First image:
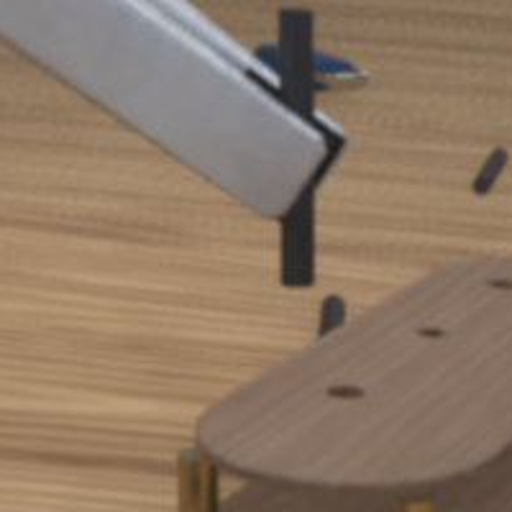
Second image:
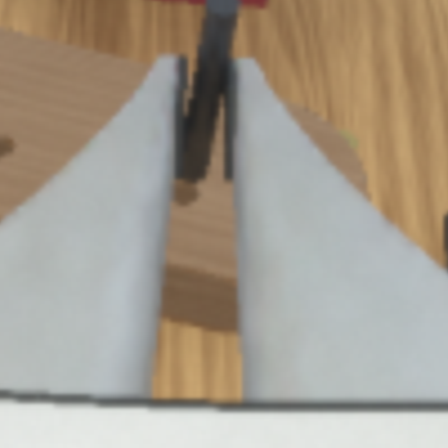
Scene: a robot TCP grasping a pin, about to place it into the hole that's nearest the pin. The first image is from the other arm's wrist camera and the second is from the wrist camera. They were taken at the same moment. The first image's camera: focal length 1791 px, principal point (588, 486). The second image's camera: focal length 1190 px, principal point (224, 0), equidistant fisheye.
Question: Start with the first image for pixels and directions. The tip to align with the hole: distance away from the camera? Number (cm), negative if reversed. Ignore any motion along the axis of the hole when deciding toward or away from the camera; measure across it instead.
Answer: -0.2
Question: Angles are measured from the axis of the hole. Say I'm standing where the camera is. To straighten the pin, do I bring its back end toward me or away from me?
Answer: Toward
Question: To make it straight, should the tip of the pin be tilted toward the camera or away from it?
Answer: The tip should be tilted 2.1° away from the camera.
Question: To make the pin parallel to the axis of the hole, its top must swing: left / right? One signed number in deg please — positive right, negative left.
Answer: 0.8
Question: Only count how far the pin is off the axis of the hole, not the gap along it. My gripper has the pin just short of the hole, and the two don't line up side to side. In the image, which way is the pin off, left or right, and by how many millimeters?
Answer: Left, 7 mm
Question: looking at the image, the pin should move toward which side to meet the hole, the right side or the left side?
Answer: the right side
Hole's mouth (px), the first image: (345, 392)
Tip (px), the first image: (297, 283)
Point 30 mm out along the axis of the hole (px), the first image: (350, 171)
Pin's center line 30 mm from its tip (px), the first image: (296, 52)
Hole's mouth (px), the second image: (182, 192)
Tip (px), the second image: (192, 170)
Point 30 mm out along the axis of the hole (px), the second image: (210, 65)
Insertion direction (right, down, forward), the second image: [-0.16, 0.72, 0.68]
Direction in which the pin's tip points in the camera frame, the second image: [-0.13, 0.71, 0.69]
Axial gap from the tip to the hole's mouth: 1.4 cm
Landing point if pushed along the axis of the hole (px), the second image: (180, 226)
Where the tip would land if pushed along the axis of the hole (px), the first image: (296, 386)
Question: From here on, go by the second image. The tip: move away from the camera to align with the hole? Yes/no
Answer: Yes
